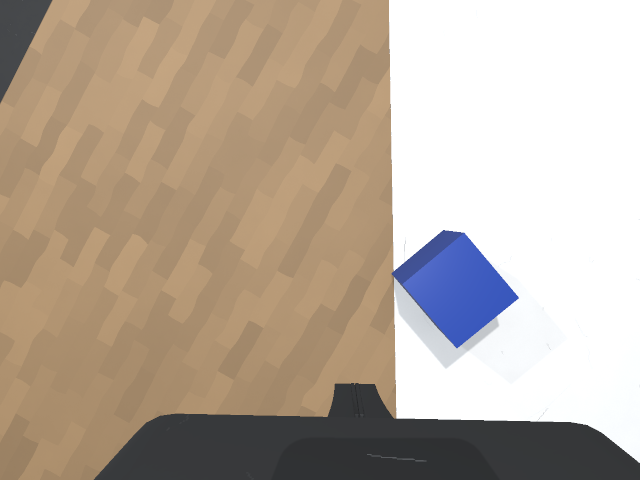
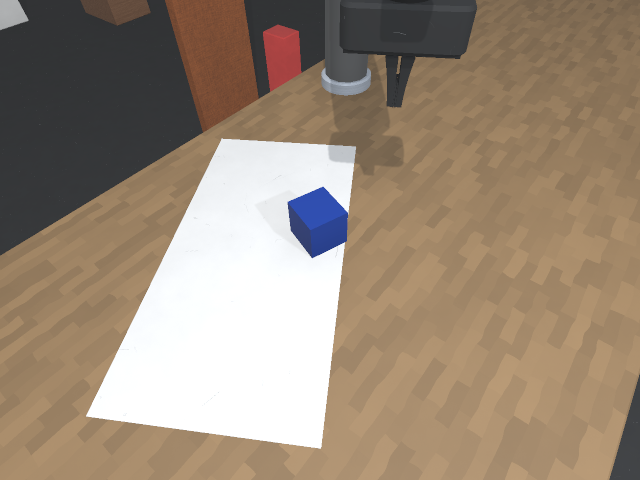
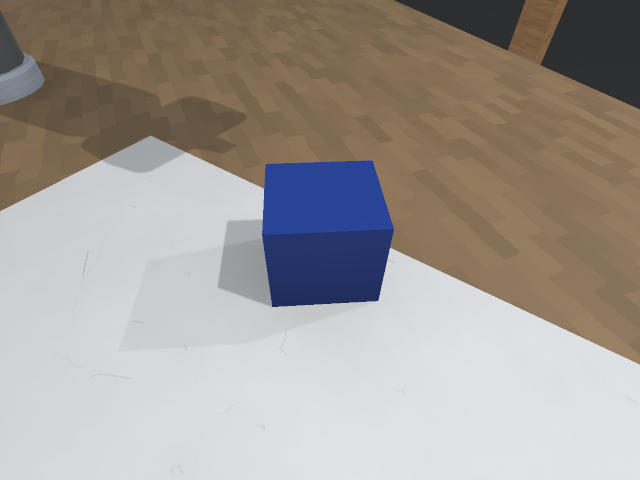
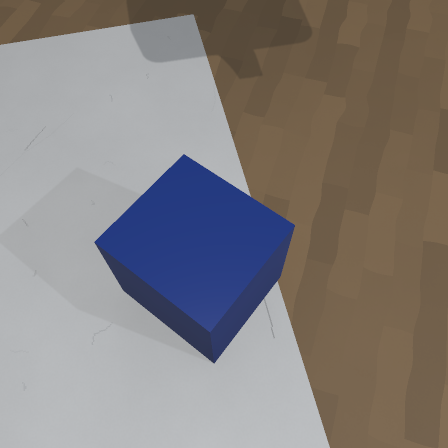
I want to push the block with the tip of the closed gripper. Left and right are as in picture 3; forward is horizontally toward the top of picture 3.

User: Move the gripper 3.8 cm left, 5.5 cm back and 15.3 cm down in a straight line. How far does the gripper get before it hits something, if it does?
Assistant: About 13.7 cm
